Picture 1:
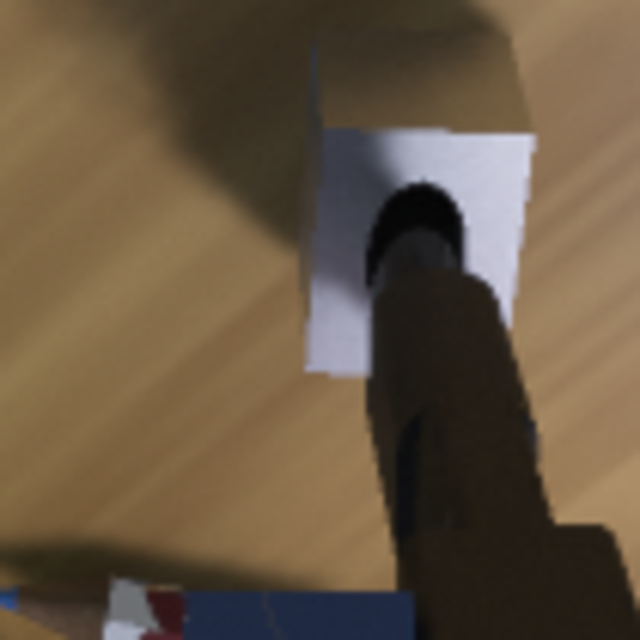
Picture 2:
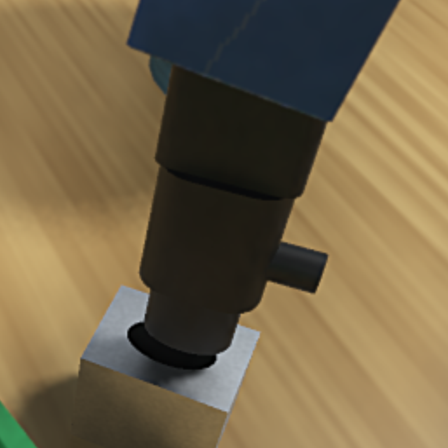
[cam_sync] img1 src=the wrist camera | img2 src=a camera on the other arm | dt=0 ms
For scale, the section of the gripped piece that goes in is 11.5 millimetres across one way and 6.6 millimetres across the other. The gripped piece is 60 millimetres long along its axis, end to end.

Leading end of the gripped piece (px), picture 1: (415, 296)
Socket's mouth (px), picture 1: (416, 258)
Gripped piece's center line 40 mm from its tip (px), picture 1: (497, 626)
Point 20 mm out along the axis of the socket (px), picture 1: (437, 404)
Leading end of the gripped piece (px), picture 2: (186, 334)
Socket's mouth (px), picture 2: (171, 344)
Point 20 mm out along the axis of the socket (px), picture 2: (199, 231)
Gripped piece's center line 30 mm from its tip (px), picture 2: (239, 134)
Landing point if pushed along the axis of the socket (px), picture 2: (182, 349)
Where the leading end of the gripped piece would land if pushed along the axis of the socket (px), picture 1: (413, 276)
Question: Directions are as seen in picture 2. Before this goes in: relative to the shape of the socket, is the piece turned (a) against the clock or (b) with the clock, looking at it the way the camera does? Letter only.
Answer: a
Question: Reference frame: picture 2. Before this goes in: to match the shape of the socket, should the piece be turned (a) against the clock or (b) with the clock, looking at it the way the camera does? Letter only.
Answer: b
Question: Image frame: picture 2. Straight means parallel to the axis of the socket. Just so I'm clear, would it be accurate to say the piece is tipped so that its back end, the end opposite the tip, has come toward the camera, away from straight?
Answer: No
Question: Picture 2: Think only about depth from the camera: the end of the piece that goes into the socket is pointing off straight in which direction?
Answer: Toward the camera
